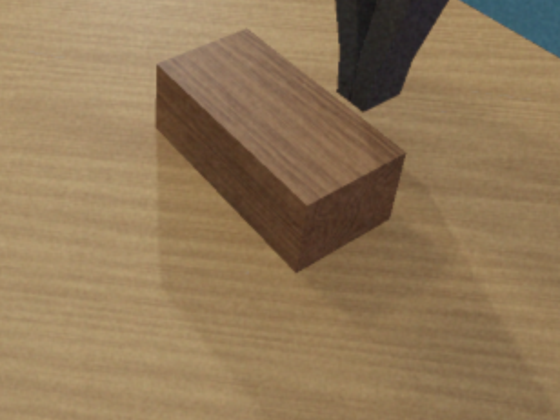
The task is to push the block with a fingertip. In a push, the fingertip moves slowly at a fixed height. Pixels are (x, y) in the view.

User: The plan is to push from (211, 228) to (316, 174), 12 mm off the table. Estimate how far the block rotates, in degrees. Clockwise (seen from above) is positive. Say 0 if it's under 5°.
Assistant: -35
